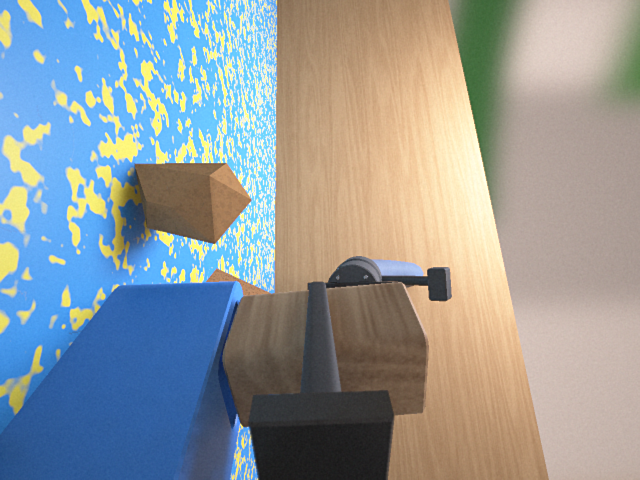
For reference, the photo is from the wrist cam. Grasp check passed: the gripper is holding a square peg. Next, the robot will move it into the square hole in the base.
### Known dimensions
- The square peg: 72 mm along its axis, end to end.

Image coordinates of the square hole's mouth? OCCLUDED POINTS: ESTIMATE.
(235, 362)

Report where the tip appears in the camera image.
(241, 357)

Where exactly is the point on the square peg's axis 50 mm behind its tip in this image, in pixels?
(359, 347)

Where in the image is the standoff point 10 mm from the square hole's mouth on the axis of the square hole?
(258, 361)

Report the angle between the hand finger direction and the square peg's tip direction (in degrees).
90 degrees

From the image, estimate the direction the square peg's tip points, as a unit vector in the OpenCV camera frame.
[-1.00, 0.09, 0.02]

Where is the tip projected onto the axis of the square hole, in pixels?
(244, 362)

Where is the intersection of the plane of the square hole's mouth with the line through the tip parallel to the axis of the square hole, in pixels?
(233, 358)

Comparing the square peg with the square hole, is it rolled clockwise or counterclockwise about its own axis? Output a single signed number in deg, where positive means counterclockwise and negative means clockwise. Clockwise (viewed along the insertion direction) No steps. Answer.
-5

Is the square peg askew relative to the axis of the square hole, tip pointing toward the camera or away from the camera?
Away

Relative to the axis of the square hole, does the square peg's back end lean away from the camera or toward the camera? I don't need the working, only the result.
Toward

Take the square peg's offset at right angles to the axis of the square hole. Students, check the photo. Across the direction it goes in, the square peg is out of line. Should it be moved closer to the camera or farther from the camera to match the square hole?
Farther

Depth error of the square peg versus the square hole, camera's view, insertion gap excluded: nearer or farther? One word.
nearer

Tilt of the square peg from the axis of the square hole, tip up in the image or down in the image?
Down

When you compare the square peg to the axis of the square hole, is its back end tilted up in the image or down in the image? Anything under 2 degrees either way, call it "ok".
Up
